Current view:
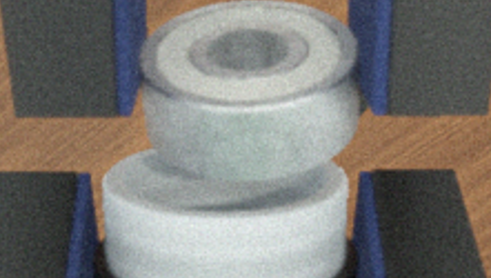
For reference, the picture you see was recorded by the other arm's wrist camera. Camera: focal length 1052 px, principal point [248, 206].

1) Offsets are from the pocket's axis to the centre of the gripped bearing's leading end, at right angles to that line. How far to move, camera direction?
2.4 mm away from the camera.

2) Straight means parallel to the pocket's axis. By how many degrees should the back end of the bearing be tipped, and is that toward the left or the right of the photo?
3°, toward the right.

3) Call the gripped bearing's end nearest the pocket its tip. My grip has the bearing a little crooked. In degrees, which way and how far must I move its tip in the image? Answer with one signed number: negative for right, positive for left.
3°

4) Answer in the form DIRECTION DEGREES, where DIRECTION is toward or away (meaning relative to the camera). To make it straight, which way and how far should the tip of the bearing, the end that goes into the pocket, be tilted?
toward 17

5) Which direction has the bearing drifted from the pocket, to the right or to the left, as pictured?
It has drifted to the right.
